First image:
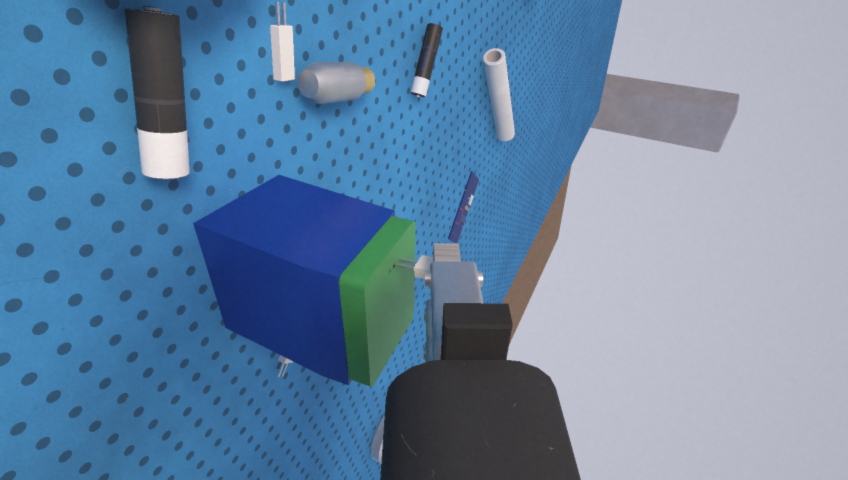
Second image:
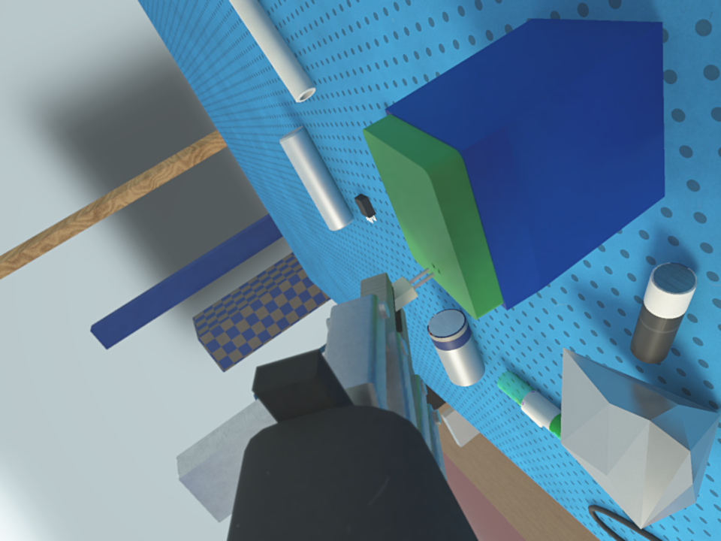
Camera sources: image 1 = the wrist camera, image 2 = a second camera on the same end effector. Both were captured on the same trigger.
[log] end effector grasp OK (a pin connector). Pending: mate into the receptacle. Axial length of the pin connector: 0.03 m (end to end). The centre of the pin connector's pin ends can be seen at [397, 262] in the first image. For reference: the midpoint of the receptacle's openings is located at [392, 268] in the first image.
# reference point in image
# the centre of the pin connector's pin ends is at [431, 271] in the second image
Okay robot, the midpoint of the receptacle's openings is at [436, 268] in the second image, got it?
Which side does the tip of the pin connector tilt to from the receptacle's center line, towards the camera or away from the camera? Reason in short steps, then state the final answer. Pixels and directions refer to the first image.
Tip at [397, 262]
10 mm back along its center line: [421, 266]
If it were straight, that would be at [421, 268]
The difference has a component of 0.4 px towards the camera
At about 0.74 px/mm, that's 0.4 / 0.74 = 0.5 mm
Its rear end leans asin(0.5 / 10) = 3° that way, so its tip points away from the camera
=> away
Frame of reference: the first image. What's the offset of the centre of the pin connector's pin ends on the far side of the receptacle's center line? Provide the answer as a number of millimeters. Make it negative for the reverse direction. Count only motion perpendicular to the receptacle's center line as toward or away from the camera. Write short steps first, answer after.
The first image: tip at [397, 262], receptacle at [392, 268]
The second image: tip at [431, 271], receptacle at [436, 268]
Let g be the gap along the axis, d the offset away from the first image's camera, and s the offset downward in the first image
s ≈ -3.0 mm
In the first image it looks 1.2 mm out along the axis: 0.94 g + 0.34 d = 1.2
In the second image it looks 0.0 mm across the axis (down is positive): -0.99 d - 0.15 s = 0.0
Solving: g = 1.1 mm, d = 0.5 mm
=> 0.5
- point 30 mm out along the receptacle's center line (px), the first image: [466, 289]
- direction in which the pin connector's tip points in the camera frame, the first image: [-0.93, -0.15, 0.34]
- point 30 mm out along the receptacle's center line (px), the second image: [358, 314]
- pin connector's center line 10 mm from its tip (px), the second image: [407, 288]
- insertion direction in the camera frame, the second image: [0.86, -0.50, 0.10]
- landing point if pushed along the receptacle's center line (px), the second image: [434, 269]
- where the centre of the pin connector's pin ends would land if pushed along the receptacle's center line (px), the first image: [394, 261]
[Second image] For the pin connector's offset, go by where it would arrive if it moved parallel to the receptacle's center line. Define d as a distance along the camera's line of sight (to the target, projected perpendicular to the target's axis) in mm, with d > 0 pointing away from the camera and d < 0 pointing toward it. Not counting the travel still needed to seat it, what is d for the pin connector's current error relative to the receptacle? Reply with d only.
3.0
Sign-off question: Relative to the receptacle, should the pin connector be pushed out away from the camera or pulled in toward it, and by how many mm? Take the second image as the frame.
In toward the camera, 3.0 mm
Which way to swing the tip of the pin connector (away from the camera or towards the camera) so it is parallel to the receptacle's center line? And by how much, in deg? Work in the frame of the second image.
3 degrees away
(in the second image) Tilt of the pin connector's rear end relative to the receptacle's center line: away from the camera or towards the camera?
away
